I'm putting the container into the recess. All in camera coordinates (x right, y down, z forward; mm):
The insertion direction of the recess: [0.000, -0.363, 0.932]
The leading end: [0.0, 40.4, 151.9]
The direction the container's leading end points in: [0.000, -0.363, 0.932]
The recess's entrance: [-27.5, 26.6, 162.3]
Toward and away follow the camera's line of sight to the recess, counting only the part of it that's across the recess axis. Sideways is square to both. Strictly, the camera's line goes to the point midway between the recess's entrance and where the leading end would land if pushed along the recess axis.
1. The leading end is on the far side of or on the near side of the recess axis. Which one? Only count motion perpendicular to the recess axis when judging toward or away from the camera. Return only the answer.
Far side
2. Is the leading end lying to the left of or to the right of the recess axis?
Right
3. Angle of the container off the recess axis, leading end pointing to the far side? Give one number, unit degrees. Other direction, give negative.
0
